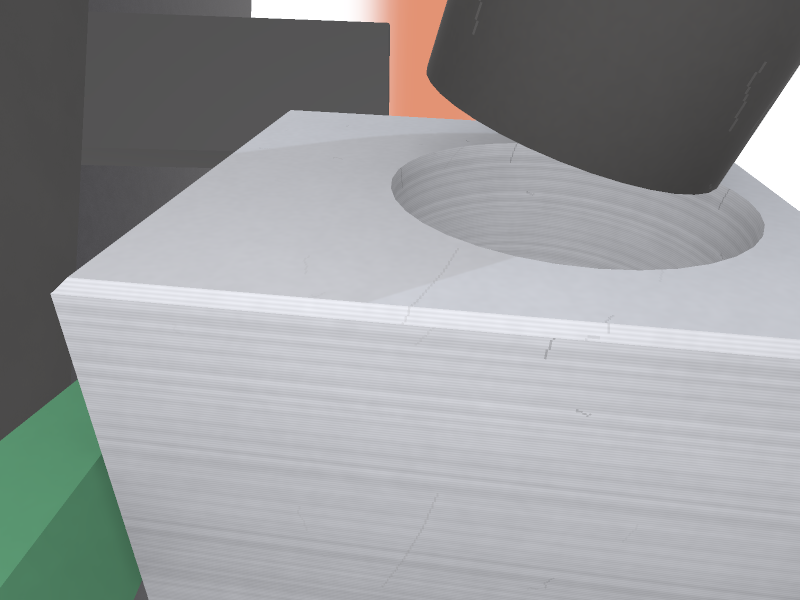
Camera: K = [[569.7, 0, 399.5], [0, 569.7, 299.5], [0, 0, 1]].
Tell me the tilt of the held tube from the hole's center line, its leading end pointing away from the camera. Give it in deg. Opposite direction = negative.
1.5
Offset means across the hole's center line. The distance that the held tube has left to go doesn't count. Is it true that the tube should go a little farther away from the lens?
No
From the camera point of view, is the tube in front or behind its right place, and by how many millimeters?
Behind, 10.8 mm
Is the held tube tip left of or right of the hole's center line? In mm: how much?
left, 0.8 mm
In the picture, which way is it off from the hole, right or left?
left
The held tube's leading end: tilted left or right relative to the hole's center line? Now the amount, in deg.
left, 15.7°
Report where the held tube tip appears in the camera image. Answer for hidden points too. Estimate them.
[570, 117]
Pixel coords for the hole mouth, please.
[566, 189]
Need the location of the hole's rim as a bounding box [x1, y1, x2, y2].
[391, 143, 764, 269]
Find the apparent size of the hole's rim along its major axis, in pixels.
376 px
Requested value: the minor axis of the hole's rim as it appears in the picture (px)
119 px
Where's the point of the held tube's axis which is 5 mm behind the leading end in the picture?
[592, 70]
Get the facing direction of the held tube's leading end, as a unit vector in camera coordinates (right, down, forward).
[-0.28, 0.77, 0.57]
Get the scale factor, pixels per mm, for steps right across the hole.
10.7
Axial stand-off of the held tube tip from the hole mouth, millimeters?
4.6 mm
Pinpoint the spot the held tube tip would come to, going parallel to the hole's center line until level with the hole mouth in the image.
[563, 158]
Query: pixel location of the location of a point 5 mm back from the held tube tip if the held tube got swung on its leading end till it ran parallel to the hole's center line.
[579, 67]
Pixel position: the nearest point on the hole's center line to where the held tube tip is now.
[574, 142]
